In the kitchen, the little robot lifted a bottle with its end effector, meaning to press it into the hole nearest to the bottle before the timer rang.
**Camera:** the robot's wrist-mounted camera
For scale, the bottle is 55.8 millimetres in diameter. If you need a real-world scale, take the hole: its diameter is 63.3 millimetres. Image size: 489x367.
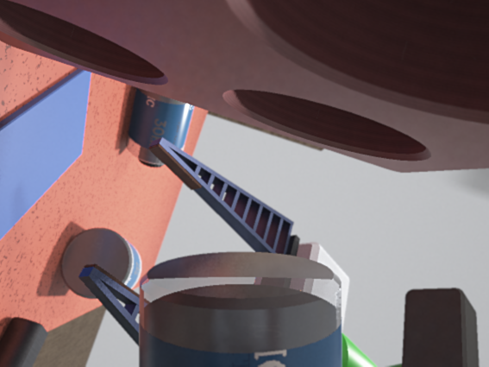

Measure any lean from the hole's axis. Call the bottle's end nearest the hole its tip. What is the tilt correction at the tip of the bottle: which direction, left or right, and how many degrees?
Right, 18°
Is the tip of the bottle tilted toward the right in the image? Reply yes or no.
no
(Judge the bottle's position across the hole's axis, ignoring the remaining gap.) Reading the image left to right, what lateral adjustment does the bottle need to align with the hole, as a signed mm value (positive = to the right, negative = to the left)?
+10 mm
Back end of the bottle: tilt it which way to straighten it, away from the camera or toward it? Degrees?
Toward the camera, 5°
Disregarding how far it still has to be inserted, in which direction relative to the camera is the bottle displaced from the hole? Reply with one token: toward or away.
toward
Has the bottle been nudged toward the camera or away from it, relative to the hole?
Toward it
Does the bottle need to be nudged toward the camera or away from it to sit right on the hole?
Away from it
